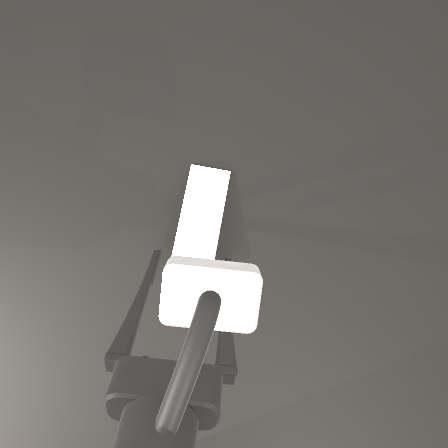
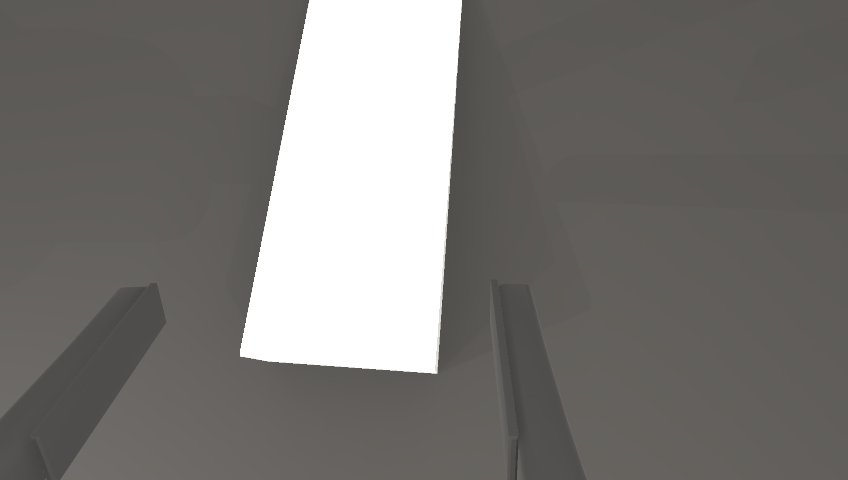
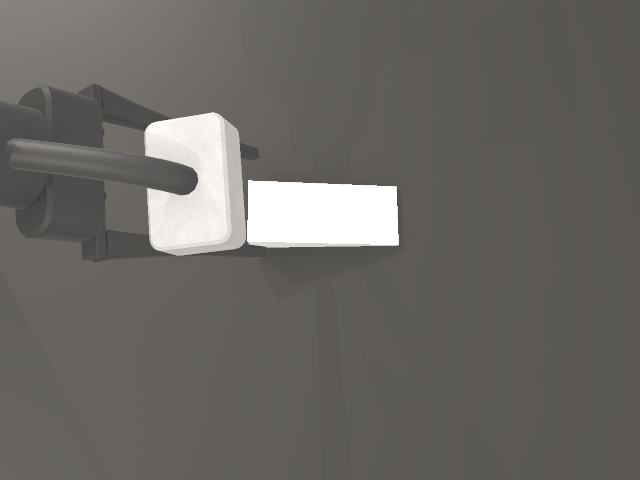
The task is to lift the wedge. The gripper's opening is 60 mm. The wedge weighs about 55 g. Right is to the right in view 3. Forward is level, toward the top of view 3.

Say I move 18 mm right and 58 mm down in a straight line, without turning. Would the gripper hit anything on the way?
Yes
